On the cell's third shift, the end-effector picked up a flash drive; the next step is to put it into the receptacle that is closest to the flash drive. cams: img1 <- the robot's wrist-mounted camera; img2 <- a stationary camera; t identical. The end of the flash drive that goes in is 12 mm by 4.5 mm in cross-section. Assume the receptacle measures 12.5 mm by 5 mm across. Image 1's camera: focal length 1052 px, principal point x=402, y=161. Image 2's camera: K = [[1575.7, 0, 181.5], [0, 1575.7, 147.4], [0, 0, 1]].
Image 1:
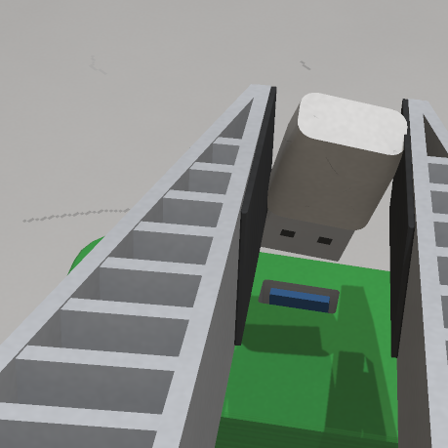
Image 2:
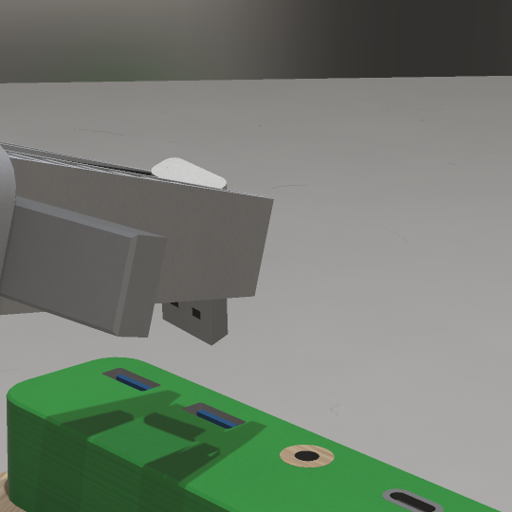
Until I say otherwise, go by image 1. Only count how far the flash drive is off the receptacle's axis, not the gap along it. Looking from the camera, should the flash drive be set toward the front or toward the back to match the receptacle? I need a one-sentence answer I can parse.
It should be set toward the back.
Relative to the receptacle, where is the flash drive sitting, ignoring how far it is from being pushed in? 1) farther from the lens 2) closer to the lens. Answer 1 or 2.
2
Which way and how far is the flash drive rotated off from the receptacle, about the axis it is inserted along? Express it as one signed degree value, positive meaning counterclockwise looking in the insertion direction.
+5°
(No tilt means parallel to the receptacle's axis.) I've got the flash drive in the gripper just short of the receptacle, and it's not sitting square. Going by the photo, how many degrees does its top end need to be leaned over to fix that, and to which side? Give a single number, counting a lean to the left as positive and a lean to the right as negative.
10°
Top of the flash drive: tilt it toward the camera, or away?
Away
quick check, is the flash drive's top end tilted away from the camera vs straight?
no
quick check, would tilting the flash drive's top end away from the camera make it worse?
no
